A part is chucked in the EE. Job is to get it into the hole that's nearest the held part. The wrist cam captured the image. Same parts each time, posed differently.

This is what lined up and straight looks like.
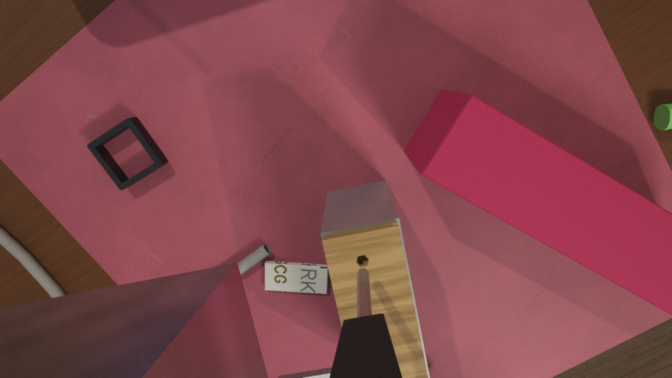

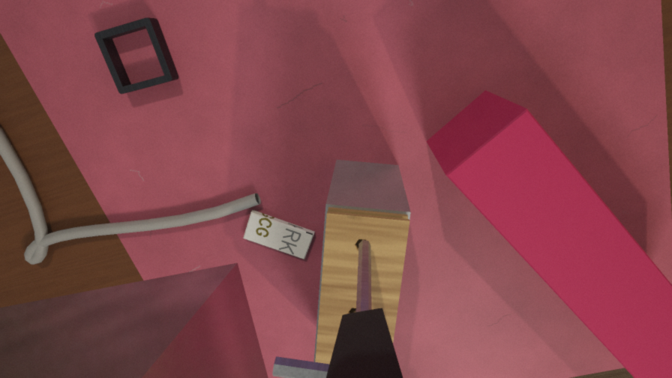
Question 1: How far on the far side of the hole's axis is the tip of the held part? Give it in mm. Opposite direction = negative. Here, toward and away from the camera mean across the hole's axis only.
-3.2

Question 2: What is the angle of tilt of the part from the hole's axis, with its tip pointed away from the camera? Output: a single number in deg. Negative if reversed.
-8

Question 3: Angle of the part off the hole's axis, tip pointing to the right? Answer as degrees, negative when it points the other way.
1

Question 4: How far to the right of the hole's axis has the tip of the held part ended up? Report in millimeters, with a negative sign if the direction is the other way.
1.2

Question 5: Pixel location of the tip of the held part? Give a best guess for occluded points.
(364, 244)

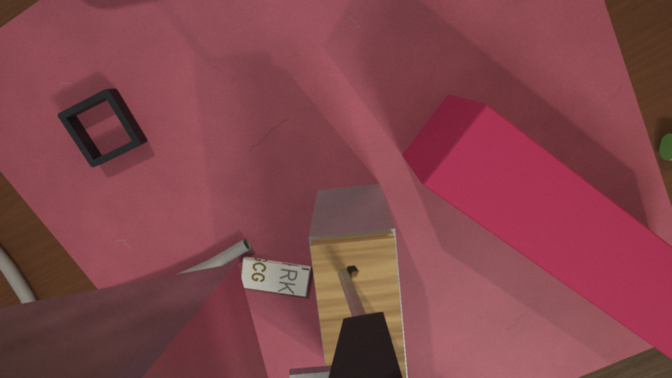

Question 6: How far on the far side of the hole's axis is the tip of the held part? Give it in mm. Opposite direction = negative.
0.4

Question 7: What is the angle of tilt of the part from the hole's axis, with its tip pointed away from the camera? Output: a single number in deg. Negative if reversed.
1

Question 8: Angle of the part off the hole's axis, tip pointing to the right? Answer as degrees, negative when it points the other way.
-9

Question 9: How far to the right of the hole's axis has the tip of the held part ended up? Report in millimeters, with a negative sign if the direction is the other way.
-3.2

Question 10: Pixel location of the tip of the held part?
(343, 273)

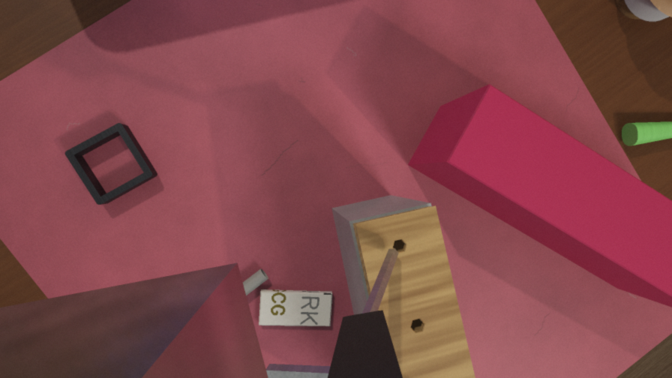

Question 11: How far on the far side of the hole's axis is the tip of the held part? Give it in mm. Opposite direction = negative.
-2.5

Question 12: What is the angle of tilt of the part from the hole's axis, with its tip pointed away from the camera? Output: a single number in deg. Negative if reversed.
17

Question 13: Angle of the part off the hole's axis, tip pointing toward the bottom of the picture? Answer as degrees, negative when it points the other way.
-31

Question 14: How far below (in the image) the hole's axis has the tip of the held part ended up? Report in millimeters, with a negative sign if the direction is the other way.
3.2

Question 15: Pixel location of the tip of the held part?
(393, 252)

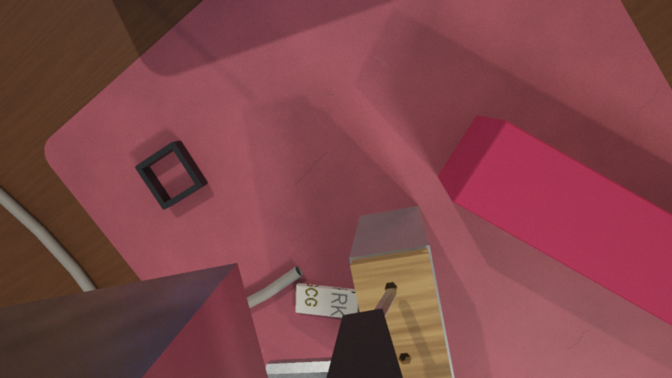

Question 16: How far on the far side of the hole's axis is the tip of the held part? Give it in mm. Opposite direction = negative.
-1.9

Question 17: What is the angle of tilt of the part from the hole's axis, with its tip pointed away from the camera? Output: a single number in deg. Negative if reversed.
4

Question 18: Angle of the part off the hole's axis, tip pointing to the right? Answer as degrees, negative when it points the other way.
9

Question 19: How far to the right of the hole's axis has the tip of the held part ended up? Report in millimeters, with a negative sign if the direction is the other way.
0.2

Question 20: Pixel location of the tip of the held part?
(391, 293)

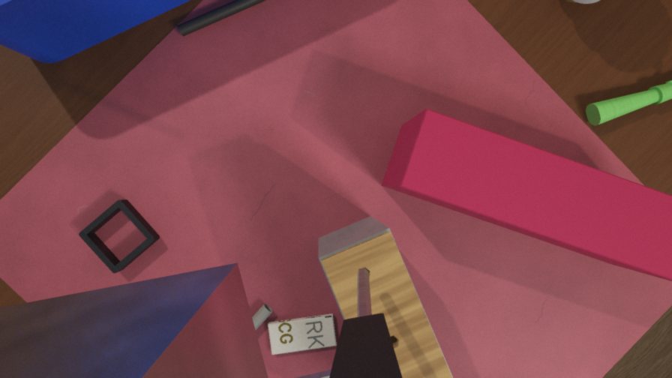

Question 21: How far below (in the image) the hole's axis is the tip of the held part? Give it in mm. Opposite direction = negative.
-2.5

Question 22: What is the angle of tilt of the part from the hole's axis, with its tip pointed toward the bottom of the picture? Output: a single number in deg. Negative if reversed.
-15

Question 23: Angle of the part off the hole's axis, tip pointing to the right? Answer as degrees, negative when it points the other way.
3

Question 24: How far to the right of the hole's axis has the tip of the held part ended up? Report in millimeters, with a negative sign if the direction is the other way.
-1.6

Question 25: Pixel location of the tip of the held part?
(362, 272)

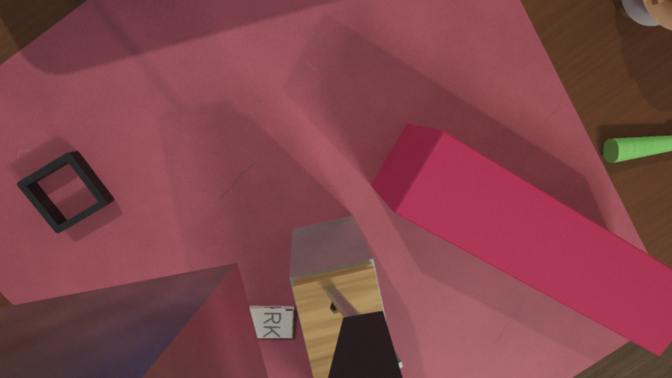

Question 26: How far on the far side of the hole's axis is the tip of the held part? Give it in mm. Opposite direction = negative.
-6.4

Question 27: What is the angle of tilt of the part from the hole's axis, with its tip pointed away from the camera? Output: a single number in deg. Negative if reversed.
4

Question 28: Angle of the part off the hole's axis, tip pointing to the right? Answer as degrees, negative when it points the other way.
-10

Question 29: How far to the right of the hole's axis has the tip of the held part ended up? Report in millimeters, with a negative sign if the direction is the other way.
-0.7

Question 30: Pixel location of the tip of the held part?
(332, 291)

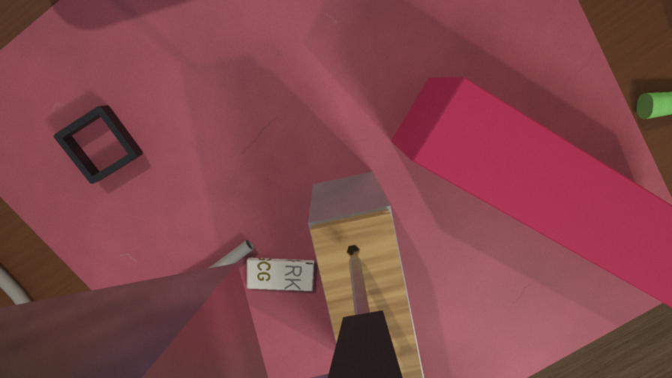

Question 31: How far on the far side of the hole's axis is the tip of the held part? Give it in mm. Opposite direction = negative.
1.5

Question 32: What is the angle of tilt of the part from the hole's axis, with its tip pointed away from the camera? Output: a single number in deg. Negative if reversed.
-6

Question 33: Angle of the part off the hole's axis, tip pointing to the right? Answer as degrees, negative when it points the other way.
0

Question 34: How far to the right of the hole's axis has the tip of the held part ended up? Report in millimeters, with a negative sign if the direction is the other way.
0.1

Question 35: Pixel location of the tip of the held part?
(354, 259)
